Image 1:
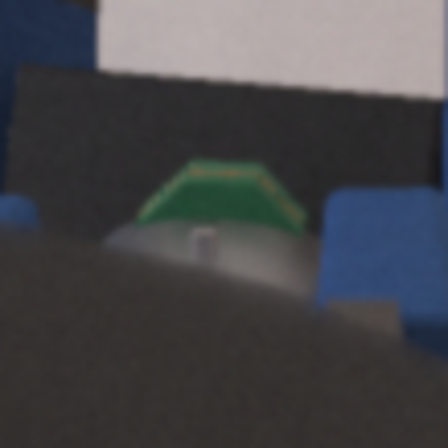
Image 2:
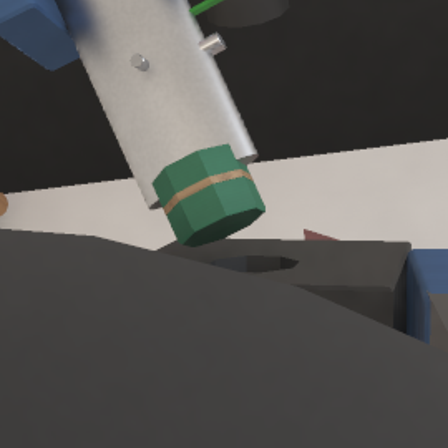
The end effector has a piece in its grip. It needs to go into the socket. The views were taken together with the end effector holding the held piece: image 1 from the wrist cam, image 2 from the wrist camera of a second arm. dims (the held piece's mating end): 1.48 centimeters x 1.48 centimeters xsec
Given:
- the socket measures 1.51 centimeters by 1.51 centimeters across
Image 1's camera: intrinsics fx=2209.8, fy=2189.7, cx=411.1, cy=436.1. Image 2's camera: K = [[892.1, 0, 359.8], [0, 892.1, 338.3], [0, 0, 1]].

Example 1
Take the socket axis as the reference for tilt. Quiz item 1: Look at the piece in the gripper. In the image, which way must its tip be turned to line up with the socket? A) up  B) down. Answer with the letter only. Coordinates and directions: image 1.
B

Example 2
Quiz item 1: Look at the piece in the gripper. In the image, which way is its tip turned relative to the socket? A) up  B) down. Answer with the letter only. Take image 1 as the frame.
A

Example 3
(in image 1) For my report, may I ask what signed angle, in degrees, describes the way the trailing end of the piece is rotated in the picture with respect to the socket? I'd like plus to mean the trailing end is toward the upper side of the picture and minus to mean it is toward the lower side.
-13°

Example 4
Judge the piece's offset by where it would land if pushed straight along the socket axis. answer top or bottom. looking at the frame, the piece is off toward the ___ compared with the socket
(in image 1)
top

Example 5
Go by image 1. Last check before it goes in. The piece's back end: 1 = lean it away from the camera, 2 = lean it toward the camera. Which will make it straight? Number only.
1

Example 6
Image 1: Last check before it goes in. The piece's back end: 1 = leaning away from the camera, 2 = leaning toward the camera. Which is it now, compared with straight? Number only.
2

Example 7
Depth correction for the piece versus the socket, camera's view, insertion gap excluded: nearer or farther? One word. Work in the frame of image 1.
farther
